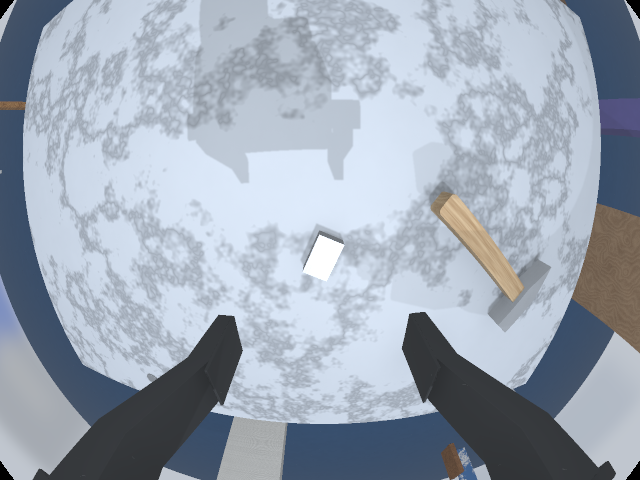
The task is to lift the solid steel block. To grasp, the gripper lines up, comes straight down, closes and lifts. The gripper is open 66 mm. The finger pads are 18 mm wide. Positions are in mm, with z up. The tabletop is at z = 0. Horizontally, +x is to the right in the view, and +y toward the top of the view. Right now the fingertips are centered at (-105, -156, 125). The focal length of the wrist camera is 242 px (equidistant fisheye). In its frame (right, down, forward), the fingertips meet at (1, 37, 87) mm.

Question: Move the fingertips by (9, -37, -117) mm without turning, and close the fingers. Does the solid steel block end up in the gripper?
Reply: No
